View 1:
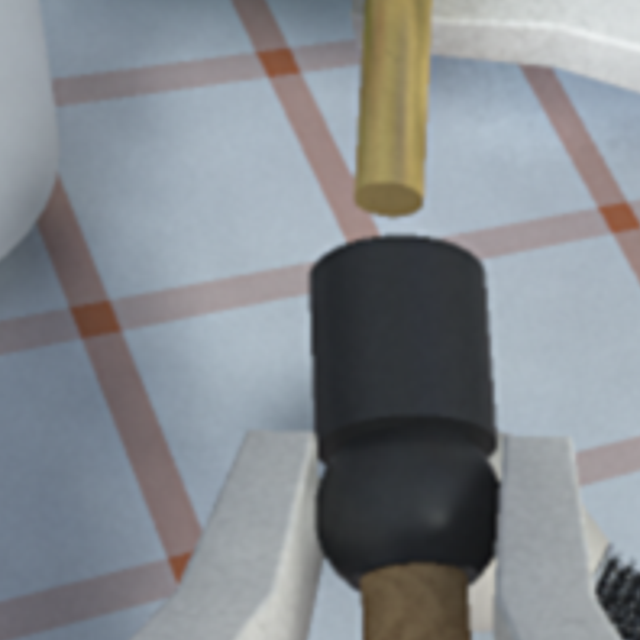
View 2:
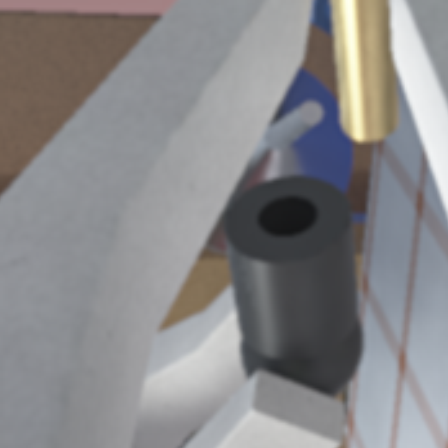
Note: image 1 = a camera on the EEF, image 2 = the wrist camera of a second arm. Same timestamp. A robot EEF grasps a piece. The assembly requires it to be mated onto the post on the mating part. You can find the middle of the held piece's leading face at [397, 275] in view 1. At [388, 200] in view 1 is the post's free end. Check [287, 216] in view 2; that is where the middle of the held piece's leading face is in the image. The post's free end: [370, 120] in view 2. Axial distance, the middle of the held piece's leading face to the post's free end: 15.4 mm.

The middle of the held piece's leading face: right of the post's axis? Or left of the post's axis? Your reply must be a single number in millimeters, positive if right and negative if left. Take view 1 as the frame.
+1.3
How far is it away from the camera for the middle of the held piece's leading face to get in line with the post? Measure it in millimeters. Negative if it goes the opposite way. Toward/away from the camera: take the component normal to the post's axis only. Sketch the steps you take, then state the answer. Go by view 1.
View 1: leading end at [397, 275], post at [388, 200]
View 2: leading end at [287, 216], post at [370, 120]
Let g be the gap along the axis, d the offset away from view 1's camera, and s the offset to the right in view 1
s ≈ 1.3 mm
In view 1 it looks 7.3 mm out along the axis: 0.87 g + 0.49 d = 7.3
In view 2 it looks -12.3 mm across the axis (right is positive): 1.0 d + 0.01 s = -12.3
Solving: g = 15.3 mm, d = -12.3 mm
=> +12.3
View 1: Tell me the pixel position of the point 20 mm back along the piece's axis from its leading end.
[407, 463]
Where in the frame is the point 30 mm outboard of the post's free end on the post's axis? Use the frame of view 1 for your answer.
[376, 455]
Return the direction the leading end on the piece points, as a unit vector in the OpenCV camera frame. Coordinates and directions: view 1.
[-0.08, -0.96, 0.27]
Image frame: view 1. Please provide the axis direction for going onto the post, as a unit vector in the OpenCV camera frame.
[0.01, -0.96, 0.28]
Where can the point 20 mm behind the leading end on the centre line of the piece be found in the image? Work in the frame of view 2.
[299, 319]
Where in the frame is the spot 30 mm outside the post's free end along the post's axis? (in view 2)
[381, 269]
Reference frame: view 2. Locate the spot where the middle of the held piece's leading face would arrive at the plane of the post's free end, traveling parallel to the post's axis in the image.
[277, 135]
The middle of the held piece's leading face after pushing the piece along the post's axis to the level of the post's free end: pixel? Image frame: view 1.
[404, 140]
